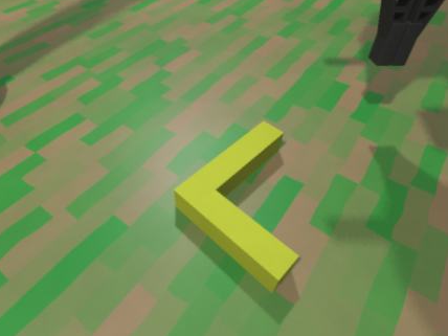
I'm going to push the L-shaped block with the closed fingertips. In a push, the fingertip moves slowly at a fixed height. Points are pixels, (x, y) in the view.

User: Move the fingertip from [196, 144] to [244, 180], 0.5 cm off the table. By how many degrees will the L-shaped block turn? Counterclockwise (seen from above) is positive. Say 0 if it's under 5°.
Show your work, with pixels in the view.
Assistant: In the view, it goes mostly right.
The center of mass is at [235, 192].
The push's line passes above the center of mass.
Pushing right, above the center of mass, turns it clockwise.
Answer: -23
